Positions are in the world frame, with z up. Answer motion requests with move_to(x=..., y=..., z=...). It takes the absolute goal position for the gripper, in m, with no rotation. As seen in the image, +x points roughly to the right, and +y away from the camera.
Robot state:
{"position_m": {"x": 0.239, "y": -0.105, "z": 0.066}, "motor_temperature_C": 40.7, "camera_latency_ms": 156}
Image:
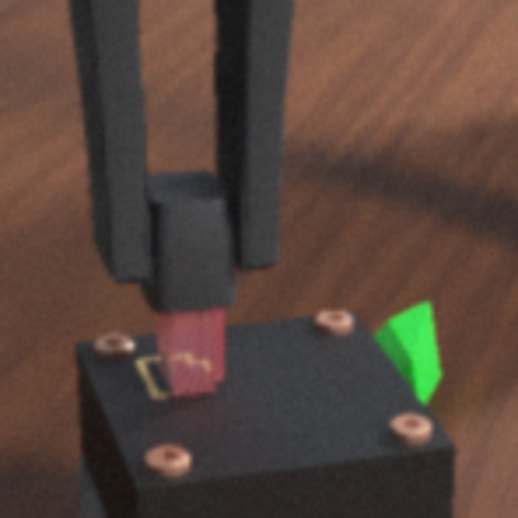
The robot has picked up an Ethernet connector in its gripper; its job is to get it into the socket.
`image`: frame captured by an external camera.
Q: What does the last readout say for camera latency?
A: 156 ms

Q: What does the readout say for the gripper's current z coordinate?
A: 0.066

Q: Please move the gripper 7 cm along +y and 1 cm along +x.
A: move_to(x=0.249, y=-0.035, z=0.066)
